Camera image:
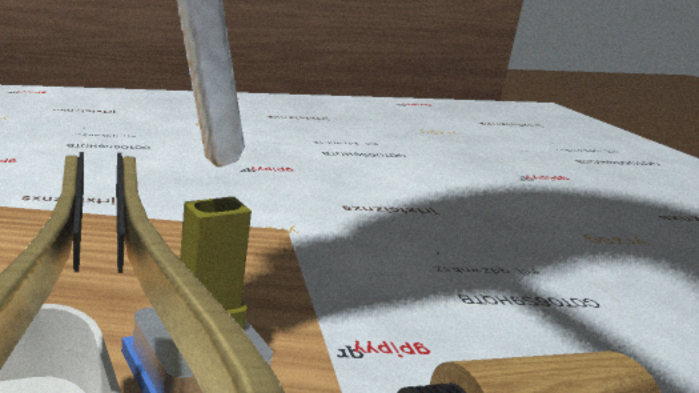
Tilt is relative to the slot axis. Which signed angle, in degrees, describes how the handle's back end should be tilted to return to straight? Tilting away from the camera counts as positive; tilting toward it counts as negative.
+7°
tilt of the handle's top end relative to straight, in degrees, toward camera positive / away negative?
+7°
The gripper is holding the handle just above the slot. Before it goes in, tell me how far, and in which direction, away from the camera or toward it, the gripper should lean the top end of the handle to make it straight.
7 degrees, away from the camera
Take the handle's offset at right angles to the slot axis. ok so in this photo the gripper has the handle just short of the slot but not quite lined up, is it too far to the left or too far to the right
too far to the right
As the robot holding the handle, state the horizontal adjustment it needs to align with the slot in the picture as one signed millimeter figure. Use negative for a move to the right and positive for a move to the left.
+2 mm
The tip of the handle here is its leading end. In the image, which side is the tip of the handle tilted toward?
Right
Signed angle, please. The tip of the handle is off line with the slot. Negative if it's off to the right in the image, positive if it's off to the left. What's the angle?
-13°
